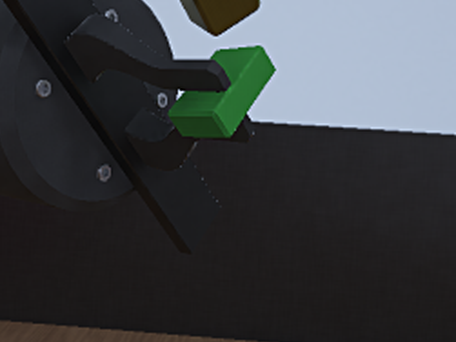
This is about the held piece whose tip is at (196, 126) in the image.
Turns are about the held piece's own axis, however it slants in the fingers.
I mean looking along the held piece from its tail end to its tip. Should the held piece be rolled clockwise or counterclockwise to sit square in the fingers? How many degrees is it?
5° counterclockwise
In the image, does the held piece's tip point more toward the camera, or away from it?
toward
